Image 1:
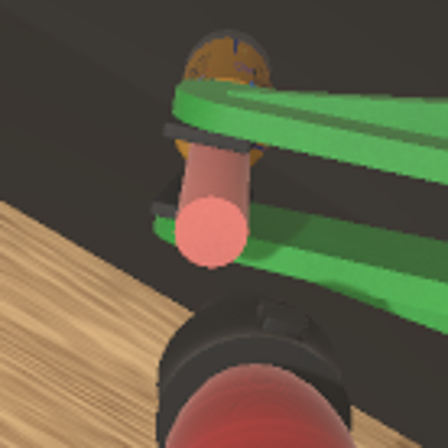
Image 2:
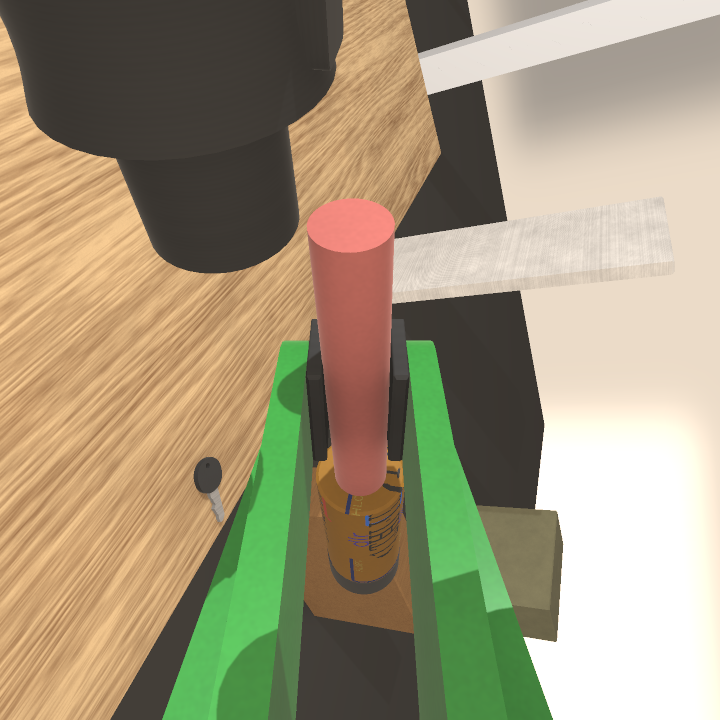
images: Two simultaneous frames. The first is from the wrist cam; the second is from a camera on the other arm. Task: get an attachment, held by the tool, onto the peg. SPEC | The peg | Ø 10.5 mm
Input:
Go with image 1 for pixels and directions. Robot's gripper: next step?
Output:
Swing the attachment's tail end 3° left, pivoting on its leading end. Shift the attachment 6 mm left and 13 mm towards the camera. Then push it straight on.
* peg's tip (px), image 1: (211, 232)
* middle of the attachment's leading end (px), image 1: (243, 337)
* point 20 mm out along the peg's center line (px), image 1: (205, 281)
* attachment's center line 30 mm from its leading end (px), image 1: (254, 433)
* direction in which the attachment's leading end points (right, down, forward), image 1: [-0.02, -0.45, 0.89]
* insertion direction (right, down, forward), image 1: [0.04, -0.44, 0.90]
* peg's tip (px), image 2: (350, 224)
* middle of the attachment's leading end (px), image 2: (225, 222)
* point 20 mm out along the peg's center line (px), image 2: (343, 41)
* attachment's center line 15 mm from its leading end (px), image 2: (186, 76)
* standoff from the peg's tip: 6 mm
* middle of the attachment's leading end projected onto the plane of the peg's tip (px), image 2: (236, 265)
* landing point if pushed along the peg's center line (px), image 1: (243, 322)
